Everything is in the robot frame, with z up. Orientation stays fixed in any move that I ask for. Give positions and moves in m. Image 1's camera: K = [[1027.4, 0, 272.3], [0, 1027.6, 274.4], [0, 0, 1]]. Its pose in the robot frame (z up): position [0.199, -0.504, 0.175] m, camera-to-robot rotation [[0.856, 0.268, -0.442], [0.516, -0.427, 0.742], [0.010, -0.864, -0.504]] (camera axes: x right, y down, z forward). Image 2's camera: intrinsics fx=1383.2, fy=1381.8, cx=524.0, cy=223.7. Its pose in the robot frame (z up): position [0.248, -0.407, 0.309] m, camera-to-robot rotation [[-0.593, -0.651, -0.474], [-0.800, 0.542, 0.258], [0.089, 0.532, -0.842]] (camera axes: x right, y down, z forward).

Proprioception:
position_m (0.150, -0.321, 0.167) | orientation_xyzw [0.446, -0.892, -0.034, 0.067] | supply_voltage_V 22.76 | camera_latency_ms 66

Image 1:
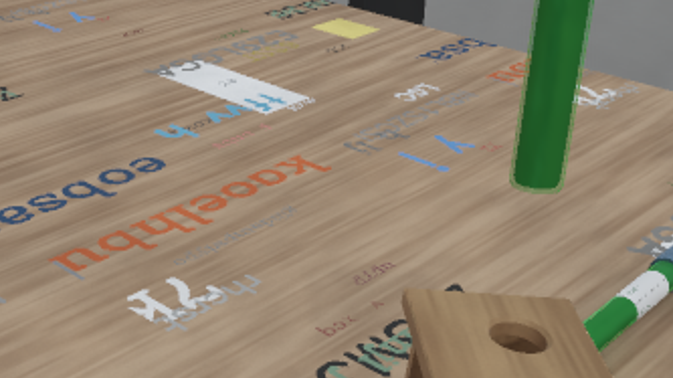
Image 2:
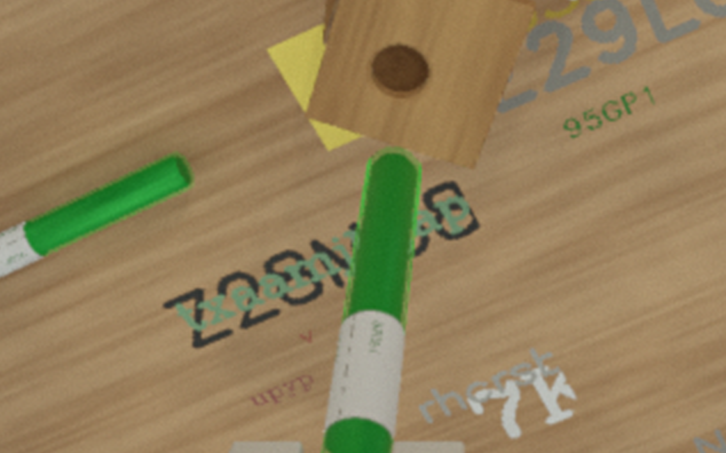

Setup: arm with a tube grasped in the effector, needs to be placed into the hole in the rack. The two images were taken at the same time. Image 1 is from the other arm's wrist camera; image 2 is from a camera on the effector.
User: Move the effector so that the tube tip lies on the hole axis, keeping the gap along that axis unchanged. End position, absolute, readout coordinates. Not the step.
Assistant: (0.155, -0.323, 0.167)
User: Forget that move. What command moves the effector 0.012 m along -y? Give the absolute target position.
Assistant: (0.150, -0.333, 0.167)
